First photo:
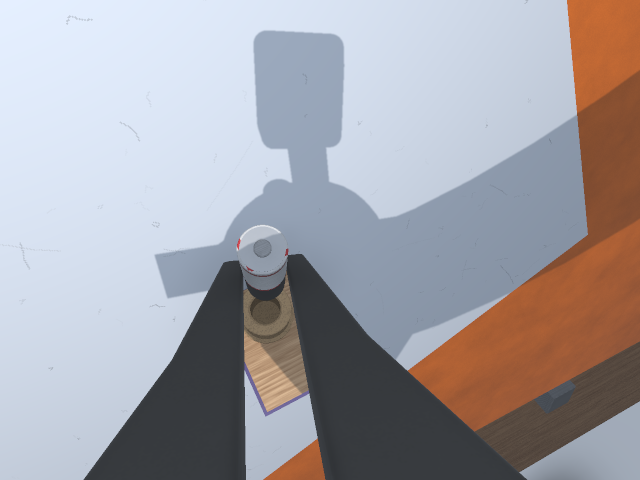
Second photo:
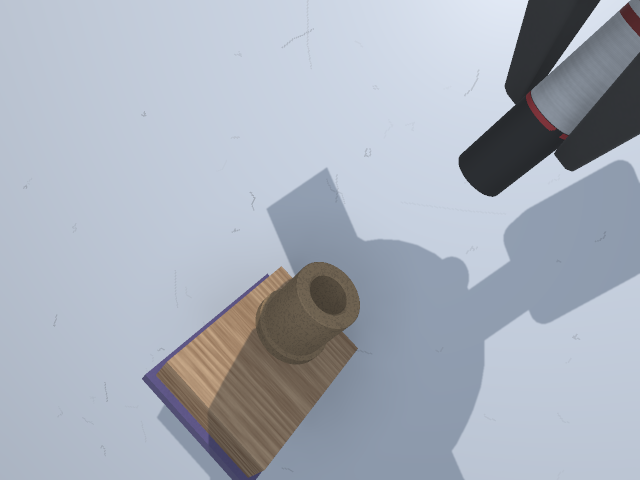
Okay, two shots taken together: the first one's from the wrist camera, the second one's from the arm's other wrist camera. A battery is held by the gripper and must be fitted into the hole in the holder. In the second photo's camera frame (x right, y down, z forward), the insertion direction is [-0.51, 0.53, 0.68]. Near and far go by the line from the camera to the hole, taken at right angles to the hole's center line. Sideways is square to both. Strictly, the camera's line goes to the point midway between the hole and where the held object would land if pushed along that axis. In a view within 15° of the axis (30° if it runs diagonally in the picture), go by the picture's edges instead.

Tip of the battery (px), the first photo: (265, 281)
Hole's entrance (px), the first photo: (265, 308)
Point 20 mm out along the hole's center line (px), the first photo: (264, 303)
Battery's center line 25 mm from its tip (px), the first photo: (264, 267)
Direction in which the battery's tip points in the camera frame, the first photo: [-0.09, 0.27, 0.96]
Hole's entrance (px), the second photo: (329, 293)
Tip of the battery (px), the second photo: (477, 175)
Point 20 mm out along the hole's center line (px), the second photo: (360, 267)
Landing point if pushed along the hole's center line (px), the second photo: (333, 296)
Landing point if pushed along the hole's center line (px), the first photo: (268, 307)

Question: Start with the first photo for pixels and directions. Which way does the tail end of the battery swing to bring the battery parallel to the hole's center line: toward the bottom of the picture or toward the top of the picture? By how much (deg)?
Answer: 0 degrees

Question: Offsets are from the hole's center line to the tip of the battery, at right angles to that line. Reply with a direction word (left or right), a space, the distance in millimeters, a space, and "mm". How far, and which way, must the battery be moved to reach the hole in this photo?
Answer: left 1.5 mm

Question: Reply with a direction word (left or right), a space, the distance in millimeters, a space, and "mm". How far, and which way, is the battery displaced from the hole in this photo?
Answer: right 1.5 mm
